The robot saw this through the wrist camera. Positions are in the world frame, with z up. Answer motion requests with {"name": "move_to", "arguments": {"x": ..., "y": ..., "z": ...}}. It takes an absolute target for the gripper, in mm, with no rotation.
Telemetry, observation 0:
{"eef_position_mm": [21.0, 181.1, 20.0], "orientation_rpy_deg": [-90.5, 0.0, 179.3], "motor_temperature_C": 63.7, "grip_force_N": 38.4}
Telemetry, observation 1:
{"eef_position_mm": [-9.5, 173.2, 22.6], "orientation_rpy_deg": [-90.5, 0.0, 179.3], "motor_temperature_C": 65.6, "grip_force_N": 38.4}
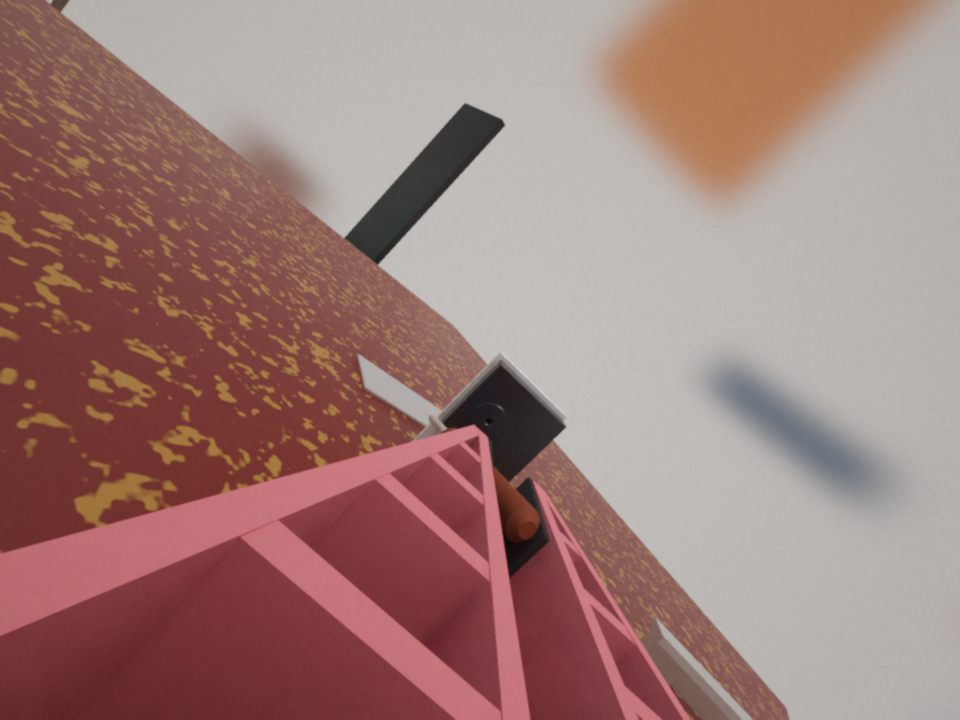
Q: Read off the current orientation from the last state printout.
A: [-90.5, 0.0, 179.3]

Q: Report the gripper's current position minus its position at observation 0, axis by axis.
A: [-30.5, -7.9, 2.6]
